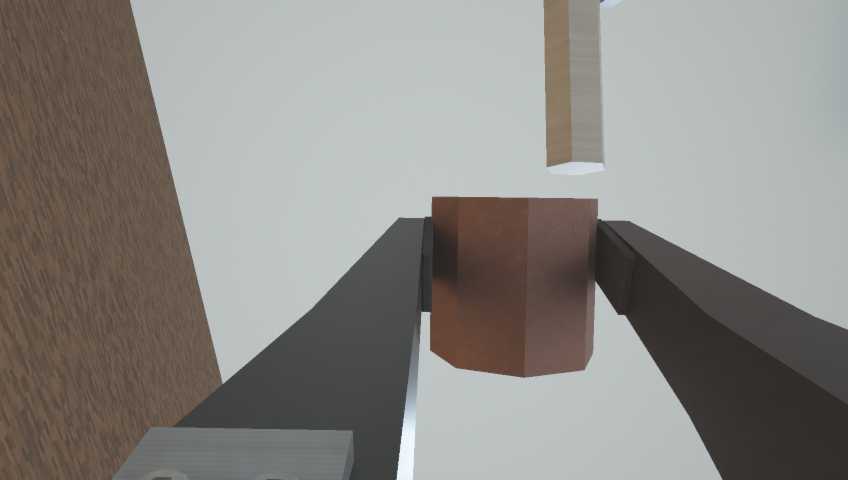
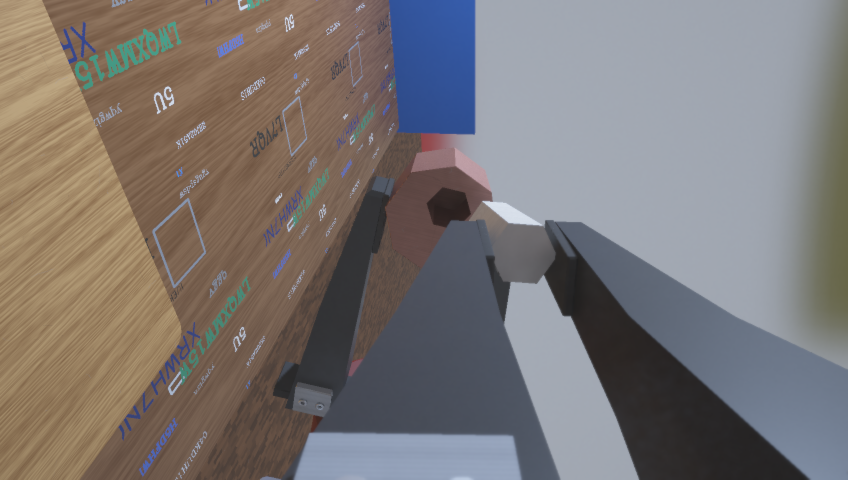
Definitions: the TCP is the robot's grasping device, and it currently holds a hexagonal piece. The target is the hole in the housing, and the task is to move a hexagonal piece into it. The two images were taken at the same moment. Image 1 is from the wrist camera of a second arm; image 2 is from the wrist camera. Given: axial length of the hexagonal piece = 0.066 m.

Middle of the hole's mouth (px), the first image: [517, 197]
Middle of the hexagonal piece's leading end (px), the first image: [575, 168]
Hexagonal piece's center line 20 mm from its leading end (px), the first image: [574, 97]
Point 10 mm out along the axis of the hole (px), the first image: [518, 160]
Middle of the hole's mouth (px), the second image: [448, 208]
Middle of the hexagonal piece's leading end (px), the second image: [492, 222]
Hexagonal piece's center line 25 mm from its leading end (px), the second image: [501, 231]
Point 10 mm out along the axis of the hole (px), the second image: [448, 216]
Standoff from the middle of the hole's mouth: 8.0 mm
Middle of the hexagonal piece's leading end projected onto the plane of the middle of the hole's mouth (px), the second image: [490, 215]
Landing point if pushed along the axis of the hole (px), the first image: [575, 198]

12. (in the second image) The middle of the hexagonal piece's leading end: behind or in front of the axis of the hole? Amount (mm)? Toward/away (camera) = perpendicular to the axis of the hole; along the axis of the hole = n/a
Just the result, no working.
Behind, 4.8 mm

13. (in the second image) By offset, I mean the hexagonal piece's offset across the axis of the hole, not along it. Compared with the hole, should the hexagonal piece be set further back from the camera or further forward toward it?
Further forward

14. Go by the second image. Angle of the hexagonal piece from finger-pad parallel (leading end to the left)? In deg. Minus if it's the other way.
1

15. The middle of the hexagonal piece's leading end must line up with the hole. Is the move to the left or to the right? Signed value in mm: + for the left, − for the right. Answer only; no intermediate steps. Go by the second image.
14.9

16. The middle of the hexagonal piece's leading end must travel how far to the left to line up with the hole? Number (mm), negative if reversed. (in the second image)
14.9

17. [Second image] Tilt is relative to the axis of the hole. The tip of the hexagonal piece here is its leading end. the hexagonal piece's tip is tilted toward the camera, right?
no

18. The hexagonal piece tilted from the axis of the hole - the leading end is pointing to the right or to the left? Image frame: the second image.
Left

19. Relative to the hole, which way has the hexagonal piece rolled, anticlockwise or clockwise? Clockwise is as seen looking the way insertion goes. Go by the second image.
Anticlockwise

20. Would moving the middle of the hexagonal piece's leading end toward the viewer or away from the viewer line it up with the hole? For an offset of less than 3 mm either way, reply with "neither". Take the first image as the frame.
Toward

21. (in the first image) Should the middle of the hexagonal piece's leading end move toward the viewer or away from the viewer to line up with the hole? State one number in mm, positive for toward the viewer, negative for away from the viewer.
4.2
